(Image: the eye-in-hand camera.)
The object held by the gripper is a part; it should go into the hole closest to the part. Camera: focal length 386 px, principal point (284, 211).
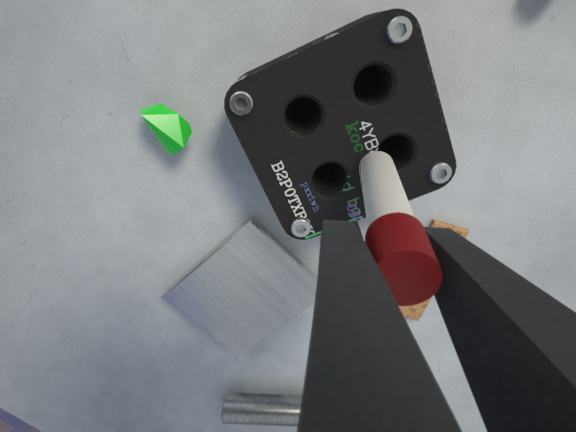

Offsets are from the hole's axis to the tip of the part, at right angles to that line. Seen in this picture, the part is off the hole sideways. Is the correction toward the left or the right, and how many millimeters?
Toward the right, 6.0 mm
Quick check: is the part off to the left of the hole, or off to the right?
It's off to the left.
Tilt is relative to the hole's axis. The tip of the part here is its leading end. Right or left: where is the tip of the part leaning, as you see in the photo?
right
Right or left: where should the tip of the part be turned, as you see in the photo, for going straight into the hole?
left
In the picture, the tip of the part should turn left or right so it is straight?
left
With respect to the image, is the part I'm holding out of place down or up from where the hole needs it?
down
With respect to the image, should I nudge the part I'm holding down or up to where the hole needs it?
up
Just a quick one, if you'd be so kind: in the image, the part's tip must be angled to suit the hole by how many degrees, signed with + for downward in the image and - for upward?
+3.7°
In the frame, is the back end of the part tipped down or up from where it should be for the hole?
down
